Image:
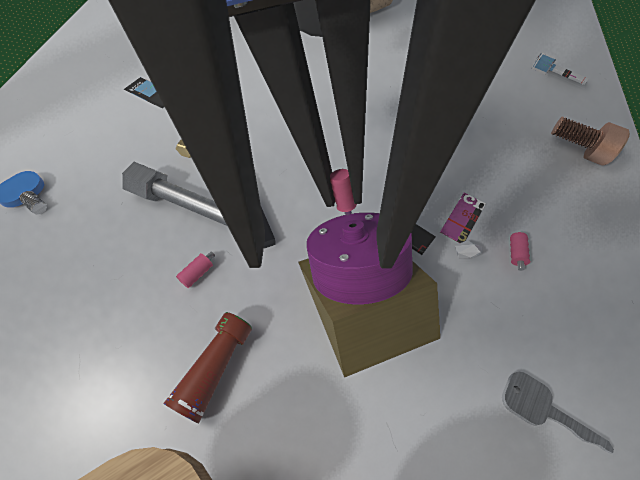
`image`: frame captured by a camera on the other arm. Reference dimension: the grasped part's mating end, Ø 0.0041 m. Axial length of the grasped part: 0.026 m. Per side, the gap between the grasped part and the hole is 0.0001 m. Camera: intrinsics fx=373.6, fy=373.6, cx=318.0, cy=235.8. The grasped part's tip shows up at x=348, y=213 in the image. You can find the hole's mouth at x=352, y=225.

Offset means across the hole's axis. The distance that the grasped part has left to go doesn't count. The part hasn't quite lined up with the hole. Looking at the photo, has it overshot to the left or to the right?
It has overshot to the left.
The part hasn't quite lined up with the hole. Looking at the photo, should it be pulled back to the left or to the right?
It should be pulled back to the right.
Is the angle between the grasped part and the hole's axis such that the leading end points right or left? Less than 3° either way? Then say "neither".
Right
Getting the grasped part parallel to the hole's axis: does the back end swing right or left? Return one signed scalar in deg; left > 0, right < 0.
-4
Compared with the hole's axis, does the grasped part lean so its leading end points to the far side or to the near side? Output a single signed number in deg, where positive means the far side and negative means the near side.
12
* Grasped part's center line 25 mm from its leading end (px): x=340, y=175
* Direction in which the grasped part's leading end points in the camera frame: [0.21, 0.72, 0.66]
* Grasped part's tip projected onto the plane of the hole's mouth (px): x=349, y=225
